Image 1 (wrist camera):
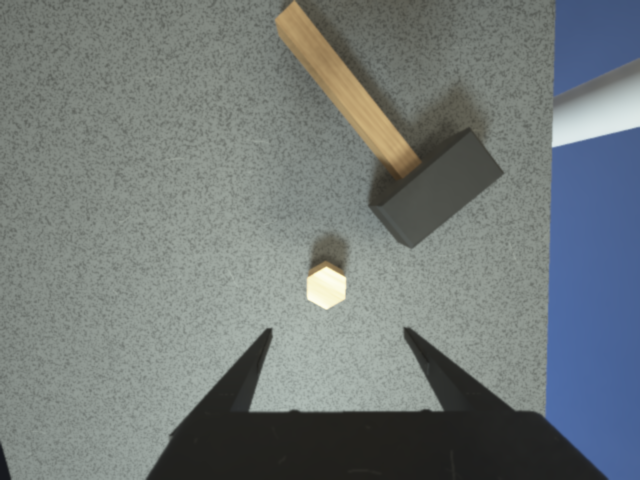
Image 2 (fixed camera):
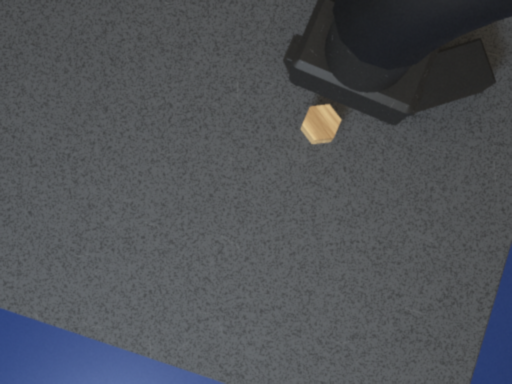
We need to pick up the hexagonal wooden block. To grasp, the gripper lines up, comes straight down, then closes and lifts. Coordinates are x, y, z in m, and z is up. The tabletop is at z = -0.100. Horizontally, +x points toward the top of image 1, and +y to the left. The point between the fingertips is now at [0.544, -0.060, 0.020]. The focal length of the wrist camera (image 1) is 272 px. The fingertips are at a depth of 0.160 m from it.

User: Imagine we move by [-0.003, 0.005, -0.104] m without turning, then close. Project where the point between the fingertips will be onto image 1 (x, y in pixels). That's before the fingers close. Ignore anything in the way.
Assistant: [325, 284]

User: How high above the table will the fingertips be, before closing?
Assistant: 0.016 m

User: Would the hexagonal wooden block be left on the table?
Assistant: No

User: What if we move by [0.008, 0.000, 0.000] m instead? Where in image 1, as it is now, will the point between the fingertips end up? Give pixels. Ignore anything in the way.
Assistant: [338, 319]

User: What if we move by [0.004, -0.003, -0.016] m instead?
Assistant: [341, 314]
